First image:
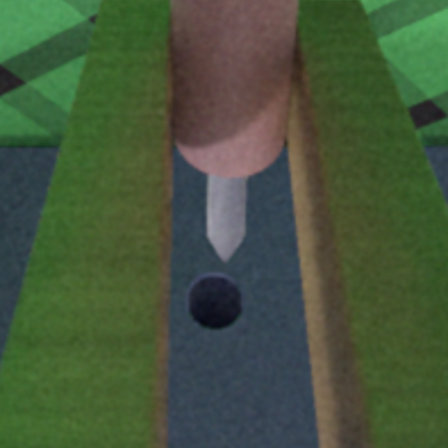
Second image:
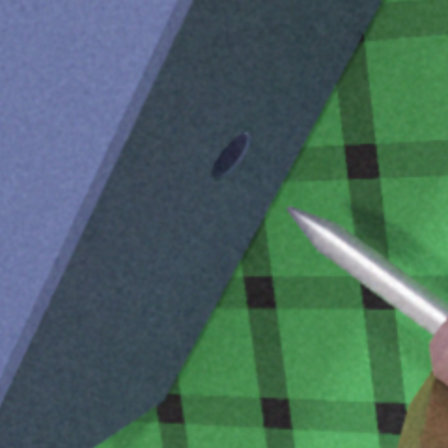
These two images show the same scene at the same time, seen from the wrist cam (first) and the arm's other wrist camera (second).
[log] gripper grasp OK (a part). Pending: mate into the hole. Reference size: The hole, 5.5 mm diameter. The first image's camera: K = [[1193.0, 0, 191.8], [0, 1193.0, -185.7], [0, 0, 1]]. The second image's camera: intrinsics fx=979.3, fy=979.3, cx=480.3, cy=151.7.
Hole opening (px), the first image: [214, 300]
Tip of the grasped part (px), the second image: [288, 207]
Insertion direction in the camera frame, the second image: [-0.81, -0.56, 0.16]

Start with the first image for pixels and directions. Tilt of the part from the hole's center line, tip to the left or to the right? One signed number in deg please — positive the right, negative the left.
0

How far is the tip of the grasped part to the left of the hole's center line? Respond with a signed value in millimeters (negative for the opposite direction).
-0.9

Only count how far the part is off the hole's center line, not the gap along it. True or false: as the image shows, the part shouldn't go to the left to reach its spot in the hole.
False
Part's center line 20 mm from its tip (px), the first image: [229, 142]
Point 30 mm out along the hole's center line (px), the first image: [218, 129]
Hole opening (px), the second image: [231, 156]
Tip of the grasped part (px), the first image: [225, 260]
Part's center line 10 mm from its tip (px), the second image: [364, 263]
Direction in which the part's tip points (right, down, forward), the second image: [-0.81, -0.56, 0.16]
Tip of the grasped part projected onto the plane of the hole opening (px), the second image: [227, 164]
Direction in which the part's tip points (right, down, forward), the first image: [0.00, 0.75, 0.66]
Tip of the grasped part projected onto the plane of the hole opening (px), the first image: [223, 300]

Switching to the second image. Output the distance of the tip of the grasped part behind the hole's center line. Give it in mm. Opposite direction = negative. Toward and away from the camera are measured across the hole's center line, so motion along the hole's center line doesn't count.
+0.5
